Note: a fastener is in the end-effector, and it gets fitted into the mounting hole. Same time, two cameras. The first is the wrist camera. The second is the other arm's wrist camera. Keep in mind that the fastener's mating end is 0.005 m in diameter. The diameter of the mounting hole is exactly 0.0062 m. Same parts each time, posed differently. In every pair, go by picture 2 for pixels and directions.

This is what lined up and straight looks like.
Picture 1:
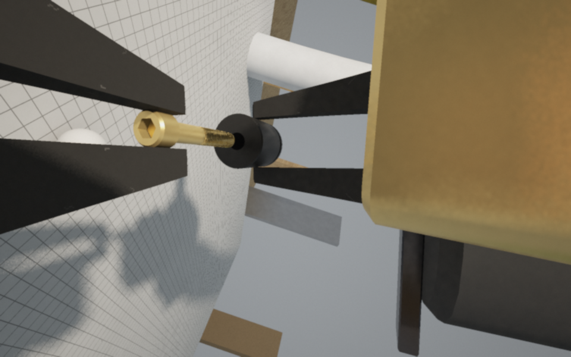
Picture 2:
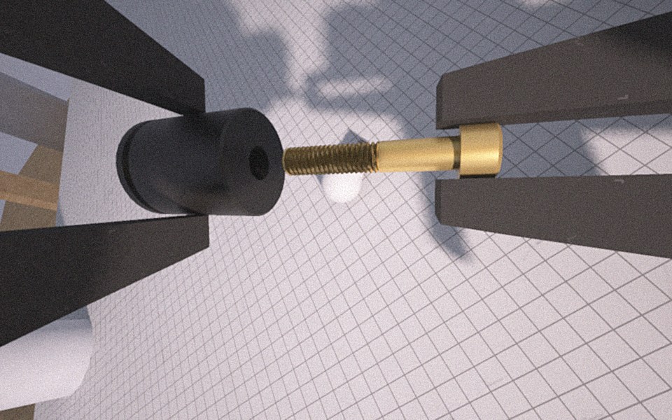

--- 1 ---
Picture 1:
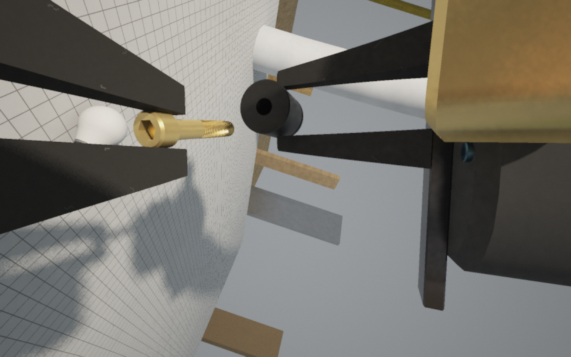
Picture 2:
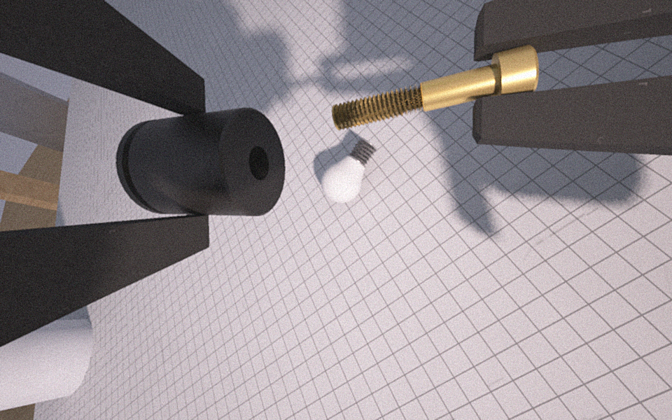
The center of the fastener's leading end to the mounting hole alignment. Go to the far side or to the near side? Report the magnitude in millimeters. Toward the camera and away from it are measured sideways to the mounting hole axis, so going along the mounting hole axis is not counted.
near side, 10 mm
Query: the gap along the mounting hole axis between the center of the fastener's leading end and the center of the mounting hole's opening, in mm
12 mm
